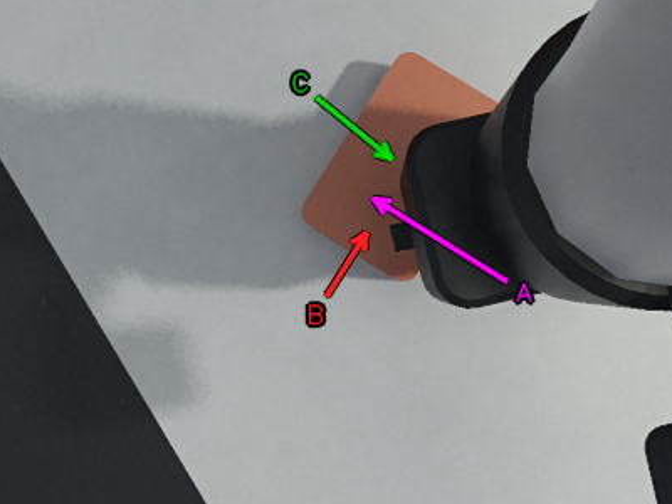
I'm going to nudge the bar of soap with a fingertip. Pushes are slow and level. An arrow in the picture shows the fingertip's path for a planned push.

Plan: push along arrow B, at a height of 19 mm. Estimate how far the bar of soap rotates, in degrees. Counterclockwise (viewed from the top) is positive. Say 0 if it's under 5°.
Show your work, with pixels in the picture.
The push goes from (327, 294) to (365, 233).
In the picture, it goes mostly up.
The center of mass is at (405, 169).
The push's line passes through the center of mass.
Pushing up, through the center of mass, slides it with almost no turn.
Answer: 0
